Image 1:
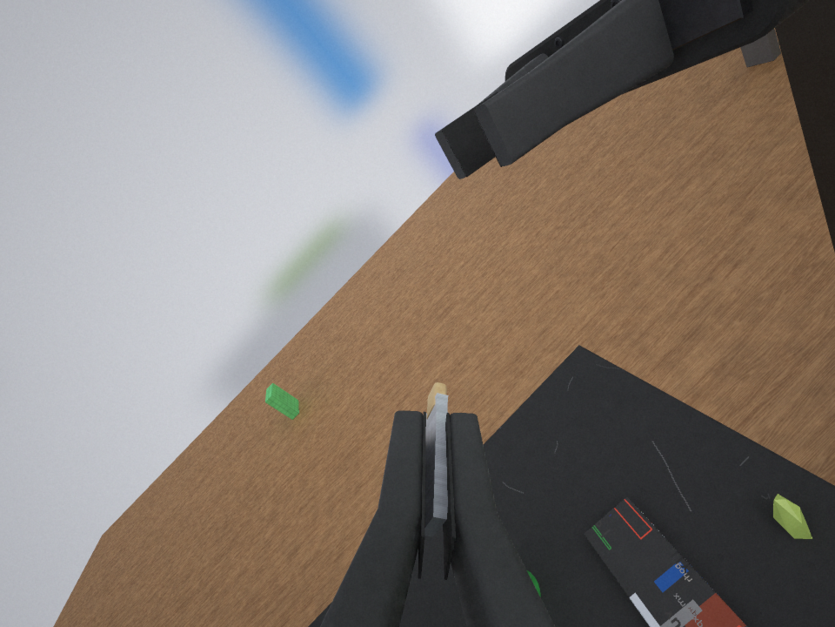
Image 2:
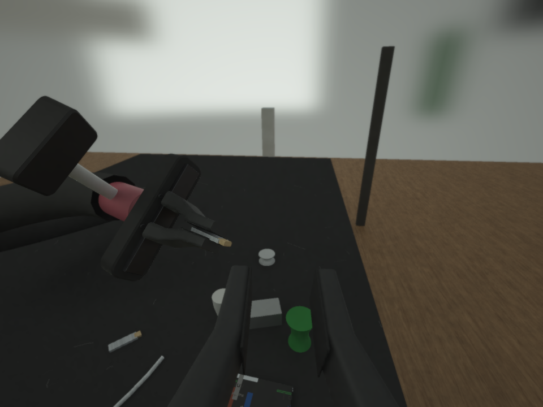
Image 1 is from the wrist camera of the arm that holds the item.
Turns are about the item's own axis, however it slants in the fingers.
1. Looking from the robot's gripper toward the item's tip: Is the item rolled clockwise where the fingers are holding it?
yes

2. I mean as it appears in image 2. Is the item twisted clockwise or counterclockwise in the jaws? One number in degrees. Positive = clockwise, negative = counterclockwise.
-14

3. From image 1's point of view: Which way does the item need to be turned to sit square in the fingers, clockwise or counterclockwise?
counterclockwise
